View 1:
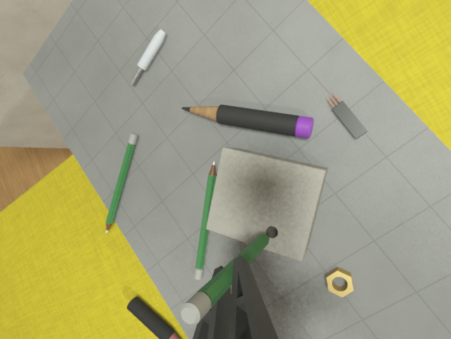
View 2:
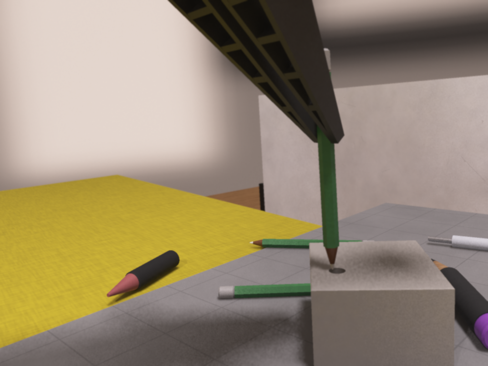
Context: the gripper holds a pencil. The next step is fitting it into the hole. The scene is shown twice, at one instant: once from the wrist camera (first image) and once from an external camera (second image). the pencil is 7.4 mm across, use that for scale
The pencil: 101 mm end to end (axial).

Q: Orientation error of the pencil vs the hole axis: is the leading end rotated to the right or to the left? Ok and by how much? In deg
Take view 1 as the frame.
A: 1° right

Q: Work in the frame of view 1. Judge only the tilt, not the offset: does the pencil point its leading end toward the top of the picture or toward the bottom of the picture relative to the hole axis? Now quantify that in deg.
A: 1° up

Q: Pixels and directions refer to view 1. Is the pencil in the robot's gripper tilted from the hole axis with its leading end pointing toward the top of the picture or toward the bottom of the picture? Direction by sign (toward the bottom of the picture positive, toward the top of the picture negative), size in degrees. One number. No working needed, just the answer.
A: -1

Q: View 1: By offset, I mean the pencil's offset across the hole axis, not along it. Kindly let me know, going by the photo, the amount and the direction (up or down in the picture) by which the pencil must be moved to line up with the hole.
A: Up, 1.6 mm

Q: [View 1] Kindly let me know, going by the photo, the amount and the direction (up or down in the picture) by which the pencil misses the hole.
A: Down, 1.6 mm

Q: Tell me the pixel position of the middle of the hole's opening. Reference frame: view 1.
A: [271, 232]

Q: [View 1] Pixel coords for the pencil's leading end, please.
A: [268, 234]

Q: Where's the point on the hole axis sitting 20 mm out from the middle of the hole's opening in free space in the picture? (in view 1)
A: [264, 240]

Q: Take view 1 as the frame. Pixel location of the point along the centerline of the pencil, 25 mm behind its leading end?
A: [257, 245]

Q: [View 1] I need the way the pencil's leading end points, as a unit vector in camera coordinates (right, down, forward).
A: [0.39, -0.06, 0.92]

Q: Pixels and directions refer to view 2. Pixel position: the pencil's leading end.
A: [332, 269]

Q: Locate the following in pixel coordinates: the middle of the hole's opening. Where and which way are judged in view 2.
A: [337, 270]

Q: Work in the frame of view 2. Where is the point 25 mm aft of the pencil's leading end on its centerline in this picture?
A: [329, 217]

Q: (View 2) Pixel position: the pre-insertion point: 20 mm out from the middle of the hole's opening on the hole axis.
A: [335, 229]

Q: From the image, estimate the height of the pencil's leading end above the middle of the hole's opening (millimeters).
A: 0.2

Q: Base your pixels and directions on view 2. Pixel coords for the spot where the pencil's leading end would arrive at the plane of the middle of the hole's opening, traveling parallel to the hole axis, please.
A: [332, 269]

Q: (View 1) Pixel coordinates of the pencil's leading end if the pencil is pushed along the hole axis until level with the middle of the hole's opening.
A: [268, 234]

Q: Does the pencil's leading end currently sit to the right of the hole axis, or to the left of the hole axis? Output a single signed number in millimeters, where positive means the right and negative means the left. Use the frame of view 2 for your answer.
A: -2.1

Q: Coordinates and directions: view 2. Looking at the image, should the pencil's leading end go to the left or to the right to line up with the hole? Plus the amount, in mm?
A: 2.1 mm right
